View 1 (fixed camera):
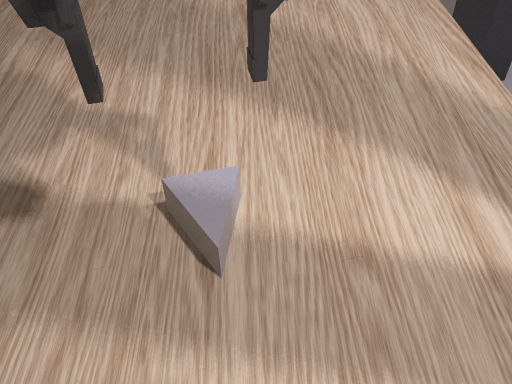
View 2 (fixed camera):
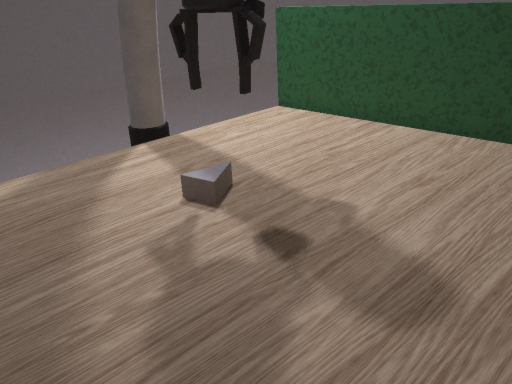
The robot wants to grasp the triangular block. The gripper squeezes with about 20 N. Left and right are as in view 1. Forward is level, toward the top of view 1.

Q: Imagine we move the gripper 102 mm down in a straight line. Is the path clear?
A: Yes.
